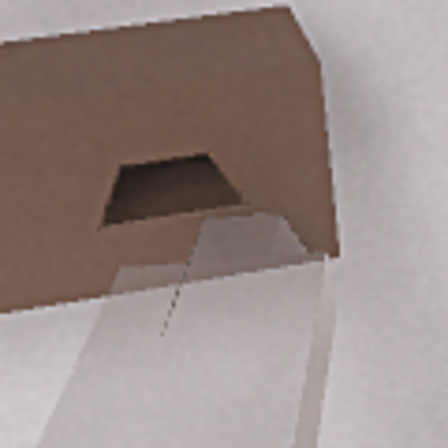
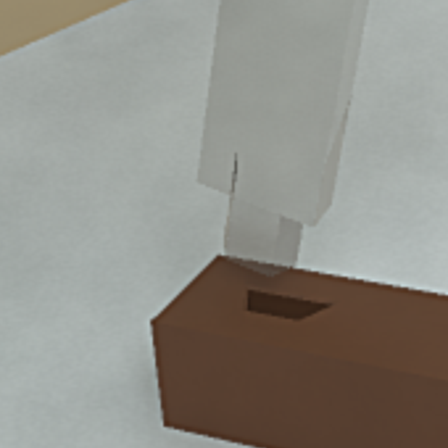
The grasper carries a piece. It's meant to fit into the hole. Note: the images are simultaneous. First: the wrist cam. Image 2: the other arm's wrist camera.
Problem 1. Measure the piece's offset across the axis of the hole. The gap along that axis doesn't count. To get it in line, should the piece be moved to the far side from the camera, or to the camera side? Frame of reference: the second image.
To the camera side, 5 mm.
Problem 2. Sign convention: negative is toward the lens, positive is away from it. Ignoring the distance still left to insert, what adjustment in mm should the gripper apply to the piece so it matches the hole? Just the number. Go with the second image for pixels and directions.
-5
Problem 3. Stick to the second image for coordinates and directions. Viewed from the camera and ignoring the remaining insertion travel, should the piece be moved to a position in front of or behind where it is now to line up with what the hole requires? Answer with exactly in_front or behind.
in_front
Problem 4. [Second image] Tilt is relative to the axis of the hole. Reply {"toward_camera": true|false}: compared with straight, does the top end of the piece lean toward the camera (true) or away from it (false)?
{"toward_camera": true}
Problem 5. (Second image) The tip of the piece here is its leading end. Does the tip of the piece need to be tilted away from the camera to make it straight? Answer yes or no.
no
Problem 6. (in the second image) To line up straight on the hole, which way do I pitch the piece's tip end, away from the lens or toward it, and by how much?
Toward the lens, 11°
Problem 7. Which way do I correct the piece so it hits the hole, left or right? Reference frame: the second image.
right
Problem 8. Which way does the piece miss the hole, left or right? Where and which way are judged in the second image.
left
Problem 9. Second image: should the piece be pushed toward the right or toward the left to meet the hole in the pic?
toward the right
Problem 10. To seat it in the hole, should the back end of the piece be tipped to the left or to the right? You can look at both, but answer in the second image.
left
